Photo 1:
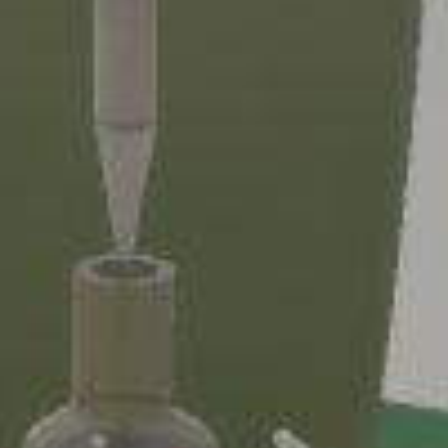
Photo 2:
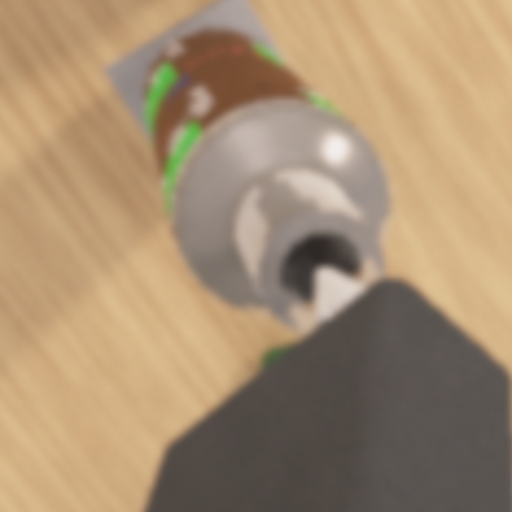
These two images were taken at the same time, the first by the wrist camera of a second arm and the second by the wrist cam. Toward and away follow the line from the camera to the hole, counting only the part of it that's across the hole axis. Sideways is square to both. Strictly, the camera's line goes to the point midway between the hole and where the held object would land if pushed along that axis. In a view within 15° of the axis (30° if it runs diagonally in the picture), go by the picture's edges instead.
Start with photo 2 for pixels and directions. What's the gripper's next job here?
It's lined up and straight, so slide it straight in.
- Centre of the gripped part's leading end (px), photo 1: [124, 259]
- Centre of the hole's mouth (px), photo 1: [124, 268]
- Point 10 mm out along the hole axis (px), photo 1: [125, 188]
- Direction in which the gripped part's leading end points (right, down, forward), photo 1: [0.03, 0.90, 0.43]
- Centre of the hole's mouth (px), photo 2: [322, 271]
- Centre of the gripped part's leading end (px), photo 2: [324, 275]
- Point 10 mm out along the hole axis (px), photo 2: [342, 305]
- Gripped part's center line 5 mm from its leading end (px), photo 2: [333, 291]
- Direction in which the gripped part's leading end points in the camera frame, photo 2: [-0.31, -0.11, 0.94]
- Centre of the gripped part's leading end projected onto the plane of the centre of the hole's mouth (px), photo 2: [322, 271]
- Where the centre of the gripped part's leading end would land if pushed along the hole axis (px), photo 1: [124, 268]
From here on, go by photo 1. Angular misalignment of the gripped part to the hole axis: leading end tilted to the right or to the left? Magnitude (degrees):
0°
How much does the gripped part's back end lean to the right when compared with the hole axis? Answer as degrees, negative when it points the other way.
0
